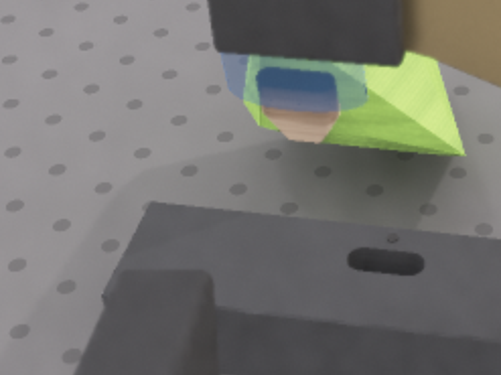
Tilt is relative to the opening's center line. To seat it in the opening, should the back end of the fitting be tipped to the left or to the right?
right
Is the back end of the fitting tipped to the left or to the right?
left
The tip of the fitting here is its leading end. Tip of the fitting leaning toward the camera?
No
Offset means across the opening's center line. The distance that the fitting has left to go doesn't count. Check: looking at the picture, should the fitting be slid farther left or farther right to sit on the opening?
Farther right
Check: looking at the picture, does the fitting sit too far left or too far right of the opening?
Too far left
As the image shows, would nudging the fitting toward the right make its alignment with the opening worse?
No
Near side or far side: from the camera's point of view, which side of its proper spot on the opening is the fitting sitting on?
Near side
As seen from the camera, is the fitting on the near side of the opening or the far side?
near
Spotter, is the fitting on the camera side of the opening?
Yes
